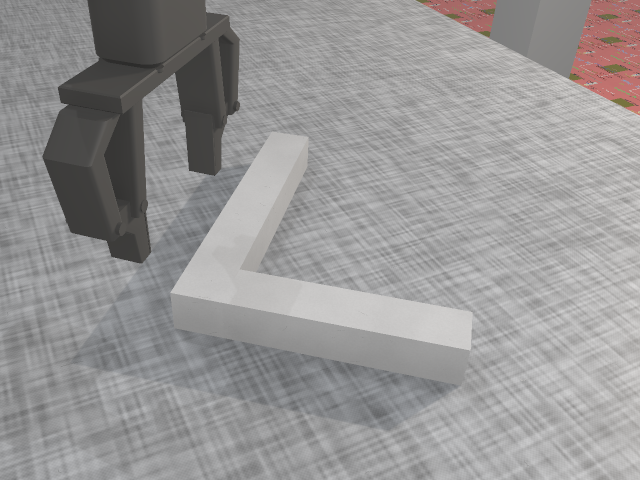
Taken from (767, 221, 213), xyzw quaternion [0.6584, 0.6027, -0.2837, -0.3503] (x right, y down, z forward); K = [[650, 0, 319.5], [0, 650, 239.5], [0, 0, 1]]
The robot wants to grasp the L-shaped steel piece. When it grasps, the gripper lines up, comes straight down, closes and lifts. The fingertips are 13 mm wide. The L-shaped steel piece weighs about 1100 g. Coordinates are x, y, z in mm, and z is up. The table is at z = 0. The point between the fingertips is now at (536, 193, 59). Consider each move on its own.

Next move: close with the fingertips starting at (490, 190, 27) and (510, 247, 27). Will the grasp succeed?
No

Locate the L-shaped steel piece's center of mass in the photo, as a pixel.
(285, 255)

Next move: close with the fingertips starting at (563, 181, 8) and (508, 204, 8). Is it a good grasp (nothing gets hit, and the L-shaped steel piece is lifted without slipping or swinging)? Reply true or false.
false

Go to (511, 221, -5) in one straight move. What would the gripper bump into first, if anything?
The L-shaped steel piece
